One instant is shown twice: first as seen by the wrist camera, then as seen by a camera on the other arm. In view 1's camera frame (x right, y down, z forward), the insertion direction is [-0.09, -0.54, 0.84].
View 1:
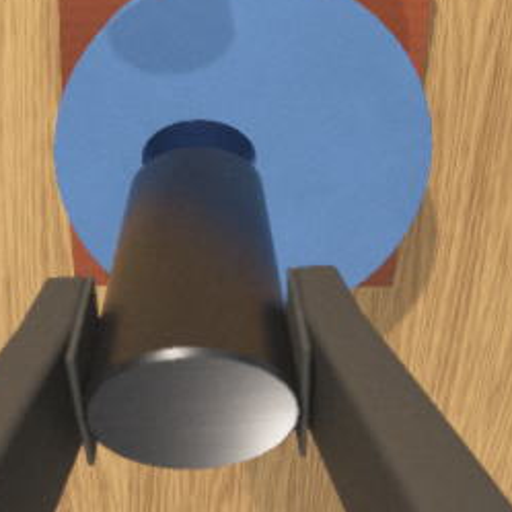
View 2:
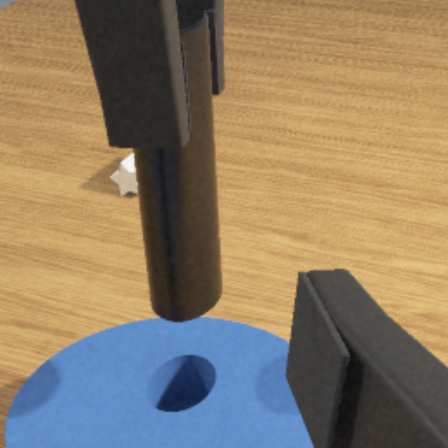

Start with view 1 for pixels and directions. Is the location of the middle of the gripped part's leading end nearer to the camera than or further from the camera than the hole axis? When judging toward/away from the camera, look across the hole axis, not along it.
nearer

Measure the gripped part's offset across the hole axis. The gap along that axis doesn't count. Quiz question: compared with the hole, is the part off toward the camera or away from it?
Toward it
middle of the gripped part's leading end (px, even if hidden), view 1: (196, 189)
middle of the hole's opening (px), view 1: (198, 158)
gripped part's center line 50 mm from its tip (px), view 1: (194, 277)
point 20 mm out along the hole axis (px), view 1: (198, 180)
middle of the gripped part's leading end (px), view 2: (187, 296)
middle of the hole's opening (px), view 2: (181, 382)
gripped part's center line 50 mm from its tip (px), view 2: (176, 168)
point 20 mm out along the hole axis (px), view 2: (177, 341)
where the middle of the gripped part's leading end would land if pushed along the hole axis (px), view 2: (194, 383)
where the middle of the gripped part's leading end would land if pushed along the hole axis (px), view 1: (198, 143)
